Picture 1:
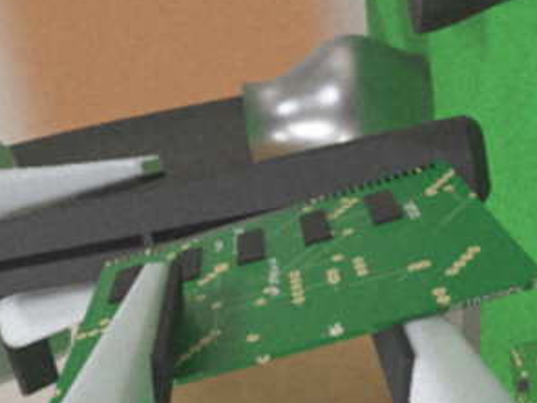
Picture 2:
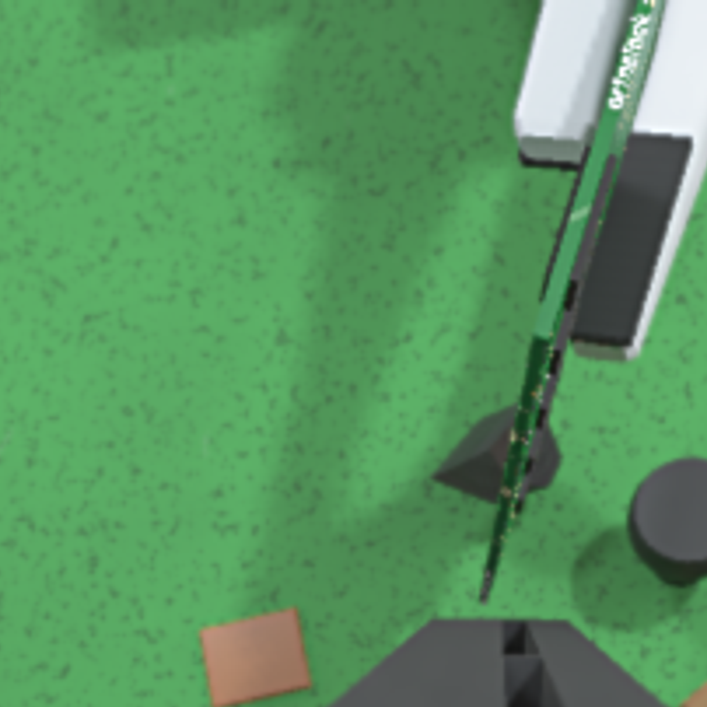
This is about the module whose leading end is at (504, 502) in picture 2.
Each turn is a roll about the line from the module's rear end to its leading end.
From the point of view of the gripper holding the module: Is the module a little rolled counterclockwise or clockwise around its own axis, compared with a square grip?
Counterclockwise
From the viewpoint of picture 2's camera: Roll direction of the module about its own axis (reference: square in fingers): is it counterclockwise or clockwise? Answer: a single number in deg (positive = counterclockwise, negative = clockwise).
-17
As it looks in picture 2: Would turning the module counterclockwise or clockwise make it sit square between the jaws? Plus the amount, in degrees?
Counterclockwise, 17°
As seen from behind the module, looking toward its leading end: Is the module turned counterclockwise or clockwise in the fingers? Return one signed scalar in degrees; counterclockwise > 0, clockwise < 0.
17
